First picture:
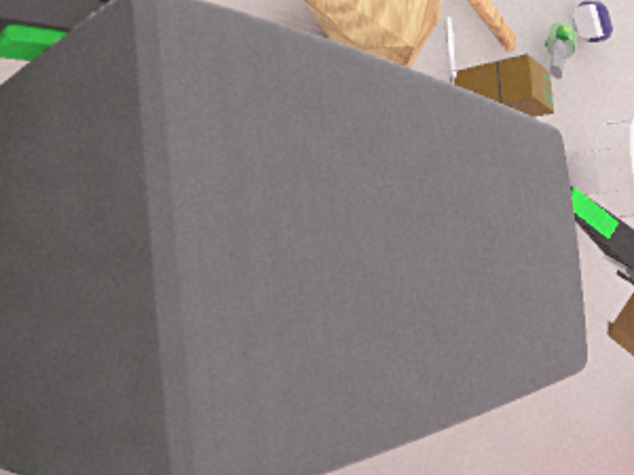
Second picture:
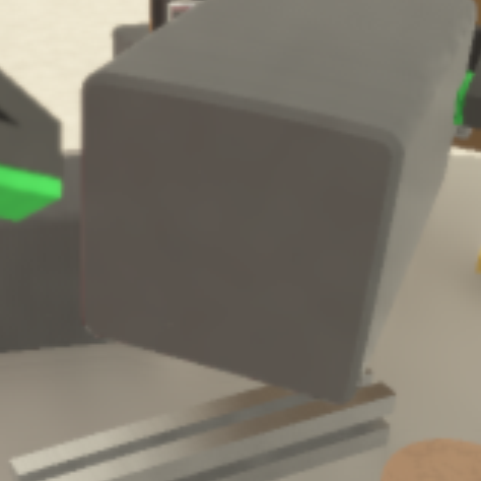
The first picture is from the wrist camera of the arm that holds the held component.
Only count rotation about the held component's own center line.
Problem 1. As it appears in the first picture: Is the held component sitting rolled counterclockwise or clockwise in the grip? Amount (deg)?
Counterclockwise, 6 degrees
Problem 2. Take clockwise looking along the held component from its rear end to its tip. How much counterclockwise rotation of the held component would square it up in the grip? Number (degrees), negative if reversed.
-6
